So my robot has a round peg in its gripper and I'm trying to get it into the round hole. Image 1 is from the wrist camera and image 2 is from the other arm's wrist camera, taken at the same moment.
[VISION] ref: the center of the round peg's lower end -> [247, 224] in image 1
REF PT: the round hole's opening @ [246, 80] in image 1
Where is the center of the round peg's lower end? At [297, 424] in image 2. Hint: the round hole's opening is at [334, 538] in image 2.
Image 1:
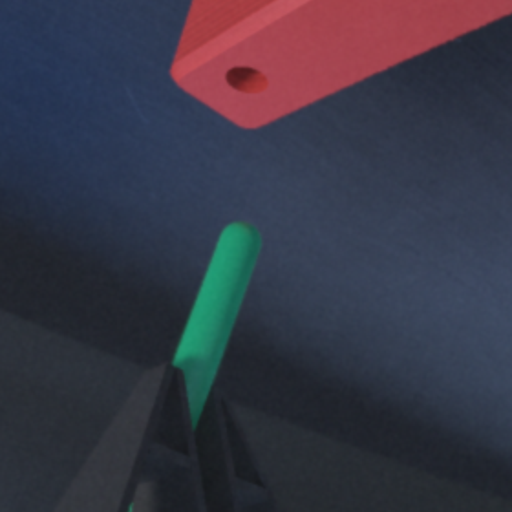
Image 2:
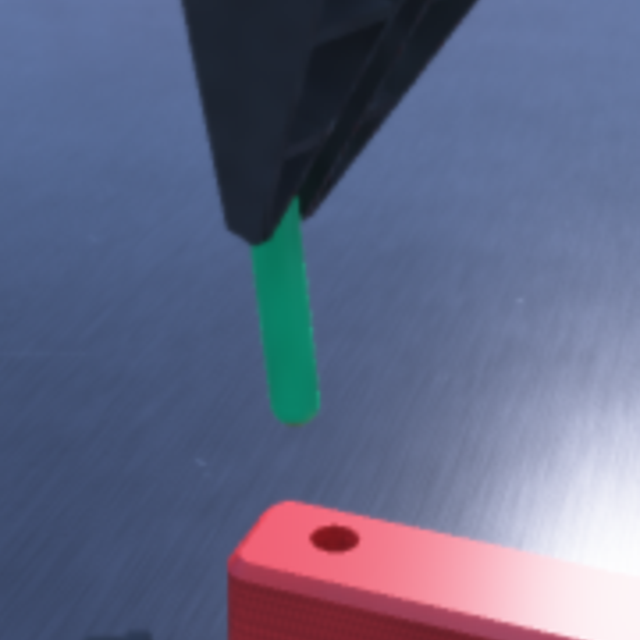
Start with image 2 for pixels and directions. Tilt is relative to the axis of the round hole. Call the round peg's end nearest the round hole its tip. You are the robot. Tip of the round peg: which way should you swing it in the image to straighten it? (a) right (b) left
b

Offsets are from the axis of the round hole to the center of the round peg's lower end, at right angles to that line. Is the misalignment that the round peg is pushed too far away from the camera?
No

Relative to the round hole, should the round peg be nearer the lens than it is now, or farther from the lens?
Farther

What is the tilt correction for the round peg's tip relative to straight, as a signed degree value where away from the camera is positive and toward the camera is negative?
+5°

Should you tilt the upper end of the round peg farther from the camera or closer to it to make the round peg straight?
closer
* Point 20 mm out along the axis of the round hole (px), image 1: [220, 187]
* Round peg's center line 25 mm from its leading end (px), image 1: [190, 377]
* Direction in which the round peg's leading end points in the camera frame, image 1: [0.35, -0.89, 0.28]
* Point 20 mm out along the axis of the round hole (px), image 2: [339, 410]
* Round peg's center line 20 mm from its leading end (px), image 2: [279, 271]
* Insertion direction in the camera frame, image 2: [-0.02, 0.85, 0.52]
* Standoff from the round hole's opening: 21.5 mm
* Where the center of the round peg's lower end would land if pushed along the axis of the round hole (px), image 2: [295, 565]
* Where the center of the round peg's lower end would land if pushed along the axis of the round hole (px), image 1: [272, 110]
